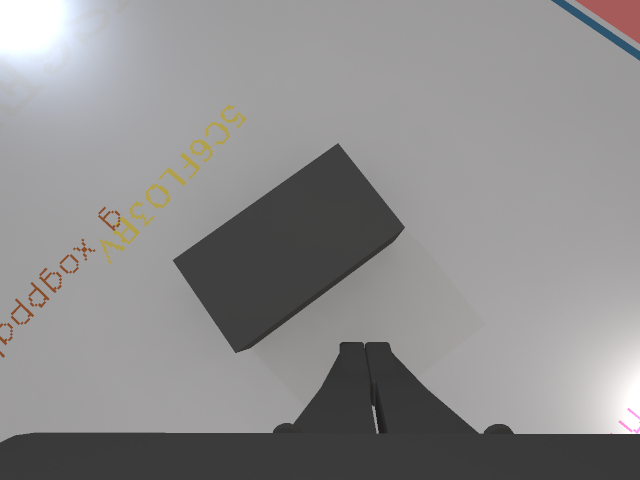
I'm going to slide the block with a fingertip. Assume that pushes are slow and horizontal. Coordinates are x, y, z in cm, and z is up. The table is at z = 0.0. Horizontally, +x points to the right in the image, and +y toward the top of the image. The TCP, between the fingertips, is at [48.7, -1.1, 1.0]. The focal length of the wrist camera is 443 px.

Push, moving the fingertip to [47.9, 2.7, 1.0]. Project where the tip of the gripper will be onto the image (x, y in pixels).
[336, 223]

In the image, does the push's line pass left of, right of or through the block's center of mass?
Right of it

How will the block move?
It slides, and turns counterclockwise by about 35° (seen from above).

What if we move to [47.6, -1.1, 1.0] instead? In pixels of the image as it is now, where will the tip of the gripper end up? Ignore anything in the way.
[328, 353]

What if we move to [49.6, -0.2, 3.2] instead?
[408, 320]
